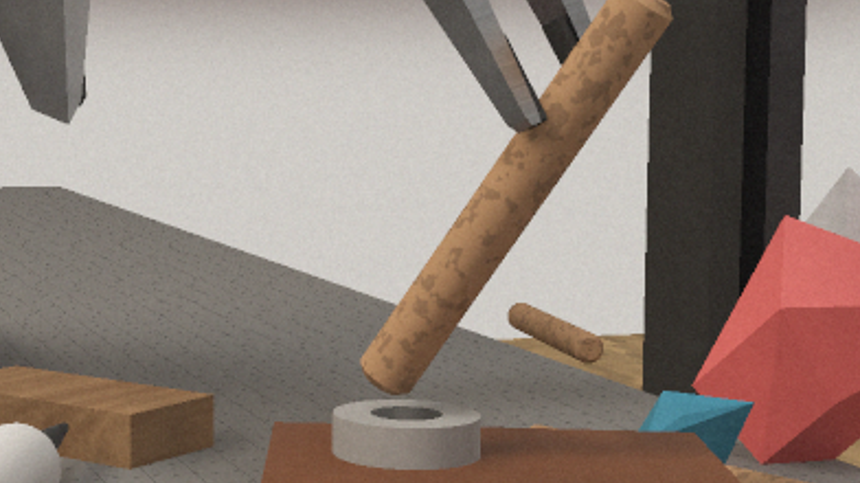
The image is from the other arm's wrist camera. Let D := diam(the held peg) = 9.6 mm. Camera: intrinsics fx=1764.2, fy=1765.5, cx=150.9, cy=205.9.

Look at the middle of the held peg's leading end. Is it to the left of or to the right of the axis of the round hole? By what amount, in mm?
Left, 4.2 mm

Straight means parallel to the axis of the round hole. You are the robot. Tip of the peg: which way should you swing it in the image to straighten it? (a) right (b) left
a

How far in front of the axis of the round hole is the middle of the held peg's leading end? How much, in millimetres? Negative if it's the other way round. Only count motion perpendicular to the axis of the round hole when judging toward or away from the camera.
-1.3

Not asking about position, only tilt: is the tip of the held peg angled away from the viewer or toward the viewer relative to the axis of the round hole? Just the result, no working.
Away

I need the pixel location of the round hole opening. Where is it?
[406, 413]

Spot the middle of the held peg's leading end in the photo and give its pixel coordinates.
[380, 381]

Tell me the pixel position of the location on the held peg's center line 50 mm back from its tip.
[554, 132]

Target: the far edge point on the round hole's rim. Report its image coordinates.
[406, 406]

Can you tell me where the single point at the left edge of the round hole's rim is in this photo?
[370, 412]

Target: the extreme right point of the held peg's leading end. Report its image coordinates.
[398, 392]

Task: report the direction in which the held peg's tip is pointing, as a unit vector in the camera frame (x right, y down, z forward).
[-0.49, 0.80, 0.33]

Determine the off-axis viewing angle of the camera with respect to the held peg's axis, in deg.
70 deg

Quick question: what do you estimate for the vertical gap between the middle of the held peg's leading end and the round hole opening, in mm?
4.8 mm

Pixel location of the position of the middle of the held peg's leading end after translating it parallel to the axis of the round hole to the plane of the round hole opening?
[380, 411]
